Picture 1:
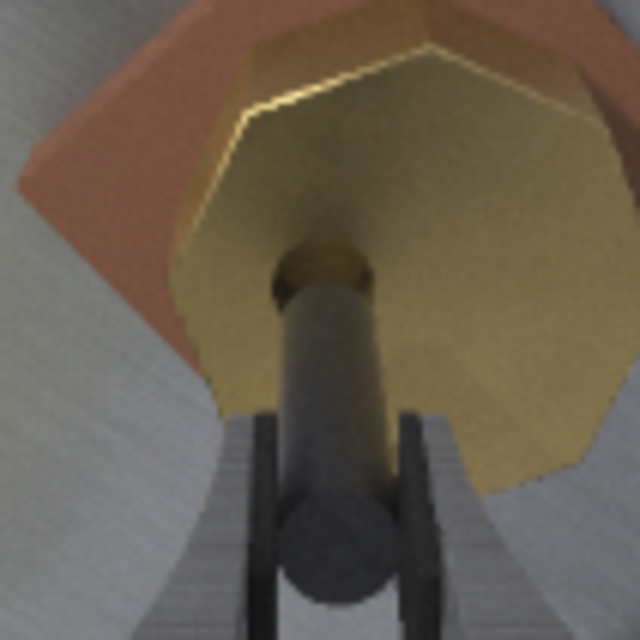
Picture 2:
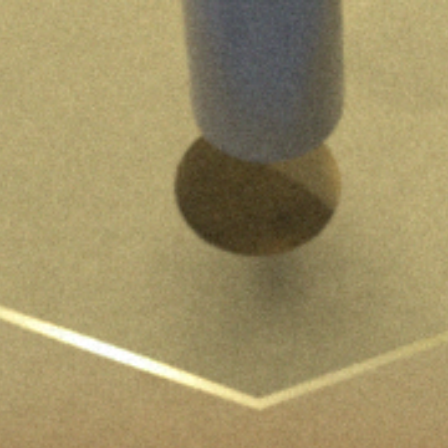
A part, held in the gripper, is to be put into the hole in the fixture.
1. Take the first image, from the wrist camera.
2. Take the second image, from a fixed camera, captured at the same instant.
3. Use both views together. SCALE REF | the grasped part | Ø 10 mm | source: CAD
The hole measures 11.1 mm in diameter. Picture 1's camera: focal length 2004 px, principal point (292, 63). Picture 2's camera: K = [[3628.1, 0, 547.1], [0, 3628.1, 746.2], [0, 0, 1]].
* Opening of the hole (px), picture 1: (323, 287)
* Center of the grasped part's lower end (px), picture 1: (328, 328)
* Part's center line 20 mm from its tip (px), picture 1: (332, 407)
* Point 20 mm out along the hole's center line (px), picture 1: (326, 357)
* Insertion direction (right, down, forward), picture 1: [0.00, -0.23, 0.97]
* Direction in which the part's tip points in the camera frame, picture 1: [0.00, -0.24, 0.97]
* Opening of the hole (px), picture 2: (257, 185)
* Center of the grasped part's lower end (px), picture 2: (267, 97)
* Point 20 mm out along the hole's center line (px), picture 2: (244, 3)
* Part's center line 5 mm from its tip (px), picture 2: (264, 51)
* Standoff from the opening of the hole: 9.5 mm
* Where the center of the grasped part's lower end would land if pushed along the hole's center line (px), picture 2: (272, 180)
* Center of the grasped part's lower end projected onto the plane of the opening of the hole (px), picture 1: (327, 296)

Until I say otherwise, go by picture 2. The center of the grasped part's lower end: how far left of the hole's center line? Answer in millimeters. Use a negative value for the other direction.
-1.0

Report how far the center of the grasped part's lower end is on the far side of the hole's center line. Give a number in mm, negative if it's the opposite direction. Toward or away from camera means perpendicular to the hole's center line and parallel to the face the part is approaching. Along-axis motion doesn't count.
0.3
